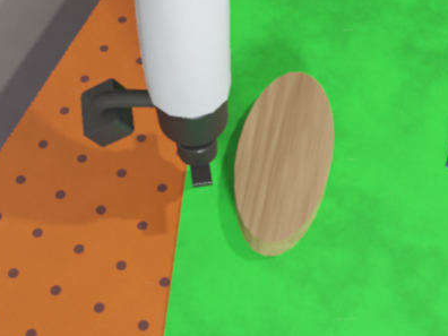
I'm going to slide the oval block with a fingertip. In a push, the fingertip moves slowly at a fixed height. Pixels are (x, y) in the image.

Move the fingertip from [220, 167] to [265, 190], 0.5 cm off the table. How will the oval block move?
It slides, and turns counterclockwise by about 25° (seen from above).
